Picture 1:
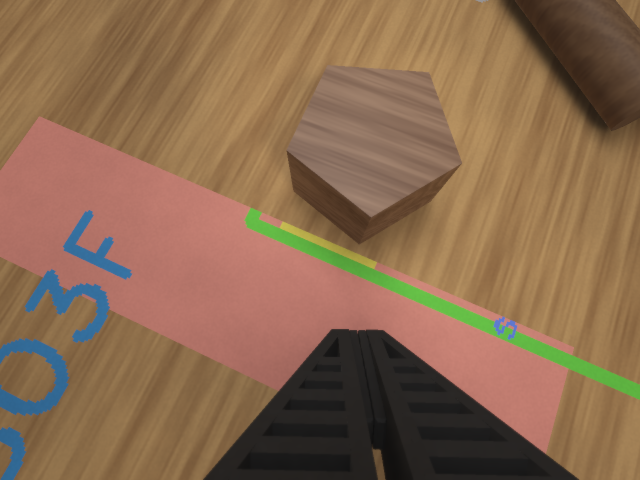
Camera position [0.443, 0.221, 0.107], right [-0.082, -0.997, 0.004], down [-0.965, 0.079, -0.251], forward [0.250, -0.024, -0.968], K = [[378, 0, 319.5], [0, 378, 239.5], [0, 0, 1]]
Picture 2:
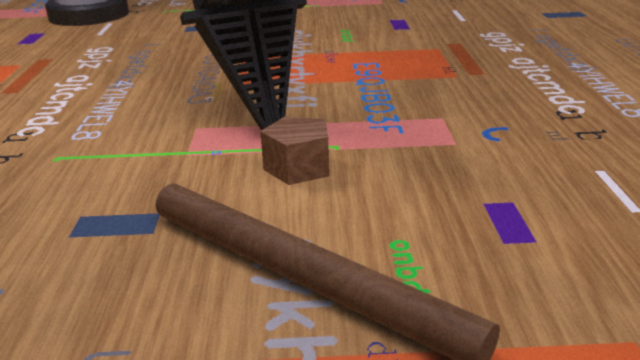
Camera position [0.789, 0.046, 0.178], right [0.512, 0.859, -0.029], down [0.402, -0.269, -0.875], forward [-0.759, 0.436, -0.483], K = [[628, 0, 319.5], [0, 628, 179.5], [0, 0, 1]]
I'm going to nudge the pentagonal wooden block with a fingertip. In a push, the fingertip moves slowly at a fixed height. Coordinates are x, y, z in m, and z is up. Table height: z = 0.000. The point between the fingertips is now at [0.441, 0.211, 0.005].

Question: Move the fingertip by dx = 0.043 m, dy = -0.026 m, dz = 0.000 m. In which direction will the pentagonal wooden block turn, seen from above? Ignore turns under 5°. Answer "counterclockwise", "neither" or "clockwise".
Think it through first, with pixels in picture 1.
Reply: The push goes from [357, 340] to [430, 180].
In picture 1, it goes mostly up.
The center of mass is at [368, 156]. Projected to the push's height, it's at [364, 168].
The push's line passes right of the center of mass.
Pushing up, right of the center of mass, turns it counterclockwise.
Answer: counterclockwise
